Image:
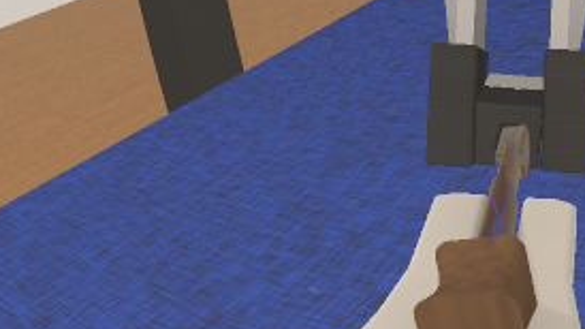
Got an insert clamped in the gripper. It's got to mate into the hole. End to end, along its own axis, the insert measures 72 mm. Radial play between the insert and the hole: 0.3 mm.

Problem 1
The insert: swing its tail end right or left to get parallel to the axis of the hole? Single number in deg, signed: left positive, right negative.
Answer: 0
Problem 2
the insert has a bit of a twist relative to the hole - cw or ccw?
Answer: ccw
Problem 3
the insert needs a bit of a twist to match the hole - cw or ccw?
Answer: cw
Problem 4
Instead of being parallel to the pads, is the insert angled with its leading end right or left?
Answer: Left
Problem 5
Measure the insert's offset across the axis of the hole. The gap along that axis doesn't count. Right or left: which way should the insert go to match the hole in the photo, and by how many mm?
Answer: Left, 1.7 mm
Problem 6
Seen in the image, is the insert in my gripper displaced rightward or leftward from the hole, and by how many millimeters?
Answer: Rightward, 1.7 mm
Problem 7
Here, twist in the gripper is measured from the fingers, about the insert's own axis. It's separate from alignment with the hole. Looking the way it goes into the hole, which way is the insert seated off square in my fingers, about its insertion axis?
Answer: Counterclockwise
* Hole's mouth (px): x=507, y=136
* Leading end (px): x=516, y=137
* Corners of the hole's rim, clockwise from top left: x=493, y=122, x=521, y=124, x=520, y=151, x=492, y=148
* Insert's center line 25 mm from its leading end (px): x=507, y=184
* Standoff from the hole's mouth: 0.1 mm
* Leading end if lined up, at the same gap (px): x=507, y=136
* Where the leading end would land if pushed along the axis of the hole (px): x=516, y=137
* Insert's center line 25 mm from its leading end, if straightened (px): x=507, y=184
